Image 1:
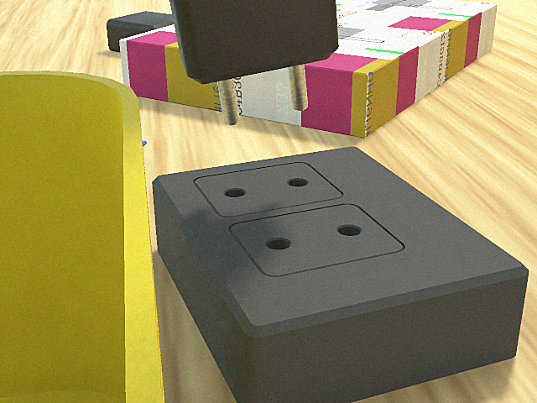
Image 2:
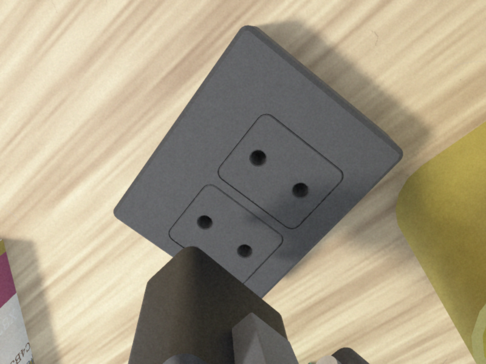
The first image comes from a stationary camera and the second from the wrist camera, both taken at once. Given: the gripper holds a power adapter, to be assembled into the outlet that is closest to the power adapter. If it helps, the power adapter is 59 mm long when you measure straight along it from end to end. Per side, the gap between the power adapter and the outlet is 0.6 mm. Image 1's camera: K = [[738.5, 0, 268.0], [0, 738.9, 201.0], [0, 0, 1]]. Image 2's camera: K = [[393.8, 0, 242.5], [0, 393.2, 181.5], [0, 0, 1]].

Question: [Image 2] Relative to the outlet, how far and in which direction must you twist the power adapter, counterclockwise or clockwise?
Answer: Twist it 9° counterclockwise.
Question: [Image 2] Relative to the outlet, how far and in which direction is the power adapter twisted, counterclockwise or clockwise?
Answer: It's twisted 9° clockwise.
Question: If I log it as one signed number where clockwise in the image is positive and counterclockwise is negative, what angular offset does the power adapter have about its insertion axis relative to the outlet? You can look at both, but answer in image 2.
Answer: 9°
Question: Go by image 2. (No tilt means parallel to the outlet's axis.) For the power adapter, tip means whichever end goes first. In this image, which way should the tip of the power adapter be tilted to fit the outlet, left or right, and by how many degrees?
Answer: Right, 11 degrees
